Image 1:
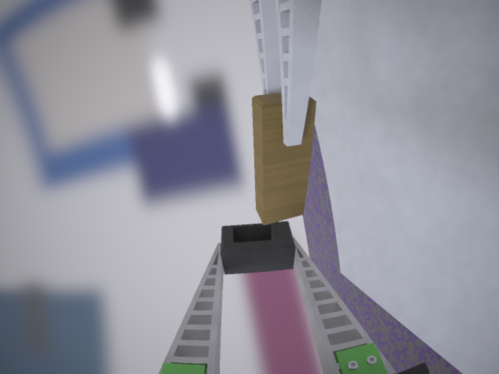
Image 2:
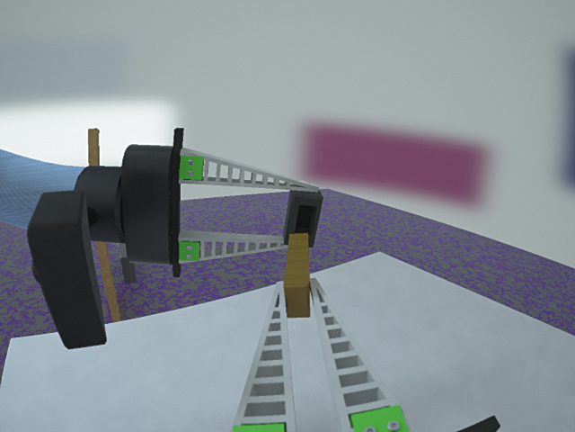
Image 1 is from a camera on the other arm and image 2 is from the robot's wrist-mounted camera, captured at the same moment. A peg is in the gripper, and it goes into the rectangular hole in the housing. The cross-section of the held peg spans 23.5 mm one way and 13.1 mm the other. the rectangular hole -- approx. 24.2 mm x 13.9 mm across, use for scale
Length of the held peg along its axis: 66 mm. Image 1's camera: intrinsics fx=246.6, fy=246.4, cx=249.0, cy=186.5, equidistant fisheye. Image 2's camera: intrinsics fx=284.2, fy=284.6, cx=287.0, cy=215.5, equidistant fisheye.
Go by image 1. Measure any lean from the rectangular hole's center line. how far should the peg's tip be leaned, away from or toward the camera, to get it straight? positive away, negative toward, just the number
-7°
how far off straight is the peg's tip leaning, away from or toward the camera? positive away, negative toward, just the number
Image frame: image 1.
+7°
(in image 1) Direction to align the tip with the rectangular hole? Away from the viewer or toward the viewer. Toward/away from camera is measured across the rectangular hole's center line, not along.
Away
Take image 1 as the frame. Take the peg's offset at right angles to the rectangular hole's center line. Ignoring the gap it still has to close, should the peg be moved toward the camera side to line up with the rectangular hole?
No
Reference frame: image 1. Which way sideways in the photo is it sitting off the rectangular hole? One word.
right
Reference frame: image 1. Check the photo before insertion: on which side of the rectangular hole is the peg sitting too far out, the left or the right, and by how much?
The right, 16 mm
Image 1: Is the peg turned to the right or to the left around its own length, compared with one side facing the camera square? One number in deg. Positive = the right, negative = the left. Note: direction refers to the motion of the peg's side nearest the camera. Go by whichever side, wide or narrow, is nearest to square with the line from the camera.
24
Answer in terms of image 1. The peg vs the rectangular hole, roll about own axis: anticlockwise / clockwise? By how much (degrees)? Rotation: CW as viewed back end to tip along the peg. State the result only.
13 degrees anticlockwise
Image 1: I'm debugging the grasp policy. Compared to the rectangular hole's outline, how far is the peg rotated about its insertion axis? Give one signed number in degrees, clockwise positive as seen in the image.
-13°
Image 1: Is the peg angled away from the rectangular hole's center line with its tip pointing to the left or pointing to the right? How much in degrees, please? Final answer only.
1 degree left
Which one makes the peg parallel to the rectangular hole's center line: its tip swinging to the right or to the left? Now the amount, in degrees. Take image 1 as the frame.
1 degree right
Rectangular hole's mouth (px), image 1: [252, 233]
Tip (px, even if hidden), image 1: [279, 213]
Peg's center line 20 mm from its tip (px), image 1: [280, 185]
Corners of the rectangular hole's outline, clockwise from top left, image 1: [233, 227], [271, 224], [274, 239], [233, 242]
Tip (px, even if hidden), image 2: [299, 247]
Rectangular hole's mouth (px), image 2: [305, 220]
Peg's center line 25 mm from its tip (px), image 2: [299, 264]
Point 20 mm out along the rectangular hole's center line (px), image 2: [308, 231]
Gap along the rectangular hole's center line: 17 mm
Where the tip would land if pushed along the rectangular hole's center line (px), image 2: [297, 237]
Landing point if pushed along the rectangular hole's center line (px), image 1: [278, 235]
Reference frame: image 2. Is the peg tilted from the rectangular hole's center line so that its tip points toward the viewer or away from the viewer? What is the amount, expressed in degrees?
2 degrees away
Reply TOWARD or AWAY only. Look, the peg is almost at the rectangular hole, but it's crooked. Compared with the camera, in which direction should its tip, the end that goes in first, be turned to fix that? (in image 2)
TOWARD
